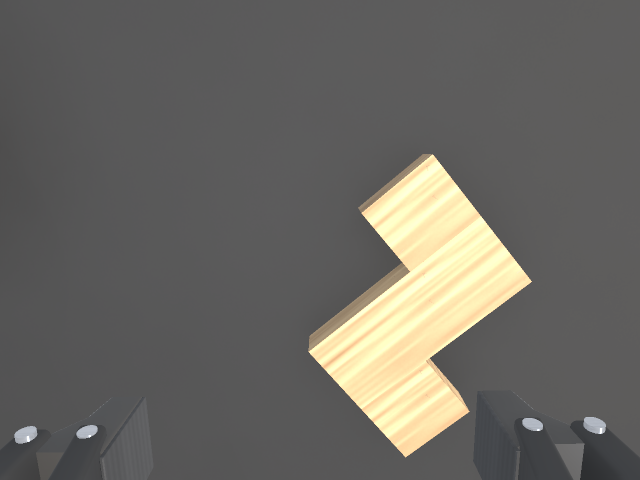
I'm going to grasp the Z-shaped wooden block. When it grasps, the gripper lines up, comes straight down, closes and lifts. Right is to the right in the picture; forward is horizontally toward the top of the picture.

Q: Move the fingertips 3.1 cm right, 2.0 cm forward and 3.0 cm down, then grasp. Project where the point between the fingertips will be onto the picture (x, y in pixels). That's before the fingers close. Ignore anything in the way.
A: [402, 325]

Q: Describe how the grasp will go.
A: It's held firmly, and lifts cleanly.

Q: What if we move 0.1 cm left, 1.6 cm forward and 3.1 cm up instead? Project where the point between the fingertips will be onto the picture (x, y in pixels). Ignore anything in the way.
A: [305, 454]

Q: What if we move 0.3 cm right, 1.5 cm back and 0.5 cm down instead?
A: [321, 462]

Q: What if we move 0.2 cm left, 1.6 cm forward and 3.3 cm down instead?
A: [309, 332]

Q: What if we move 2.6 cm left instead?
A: [224, 429]

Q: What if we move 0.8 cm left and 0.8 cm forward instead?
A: [285, 403]
